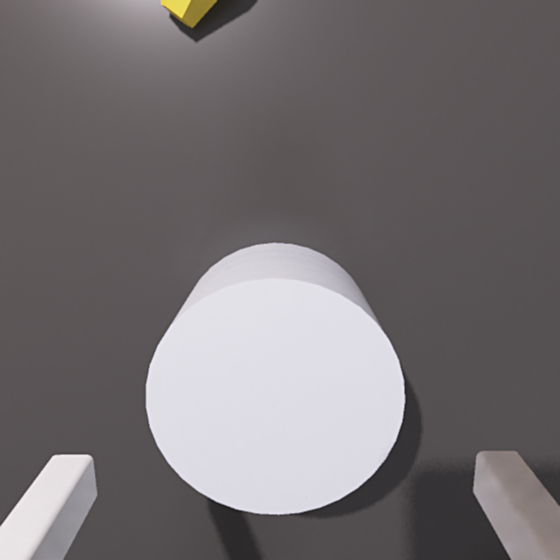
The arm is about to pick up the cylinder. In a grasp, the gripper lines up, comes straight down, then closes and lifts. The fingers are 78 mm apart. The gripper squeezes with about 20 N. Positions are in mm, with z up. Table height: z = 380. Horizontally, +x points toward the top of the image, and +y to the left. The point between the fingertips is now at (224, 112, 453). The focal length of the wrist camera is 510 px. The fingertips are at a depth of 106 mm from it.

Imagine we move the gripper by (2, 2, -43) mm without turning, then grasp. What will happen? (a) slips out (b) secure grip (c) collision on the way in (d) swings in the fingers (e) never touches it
b
